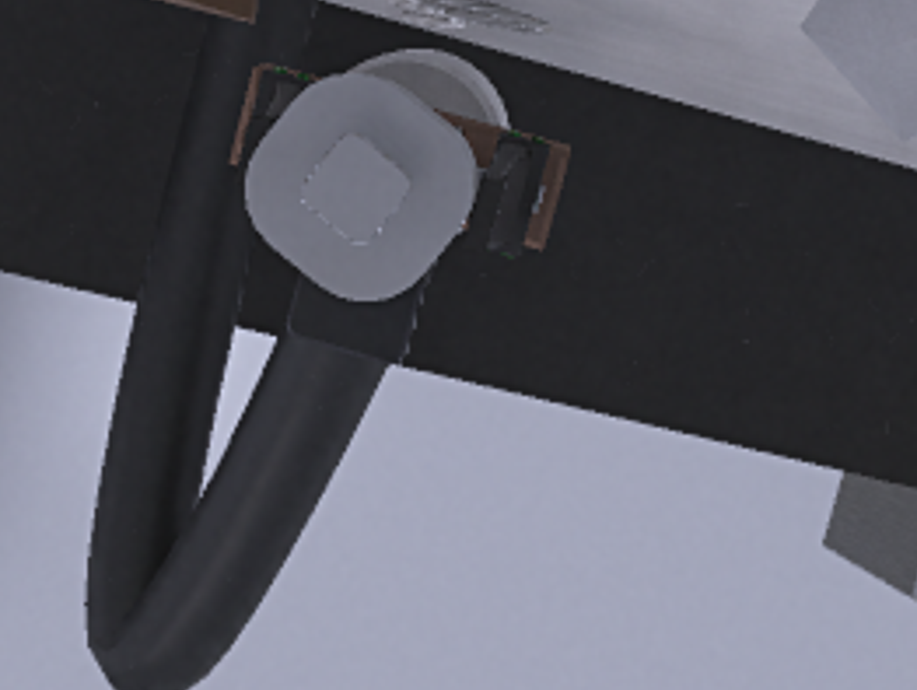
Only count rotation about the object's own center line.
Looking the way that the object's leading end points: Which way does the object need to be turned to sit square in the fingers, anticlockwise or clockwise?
Clockwise

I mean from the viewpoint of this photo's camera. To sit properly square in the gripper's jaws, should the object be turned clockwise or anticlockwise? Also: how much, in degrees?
Anticlockwise, 24°
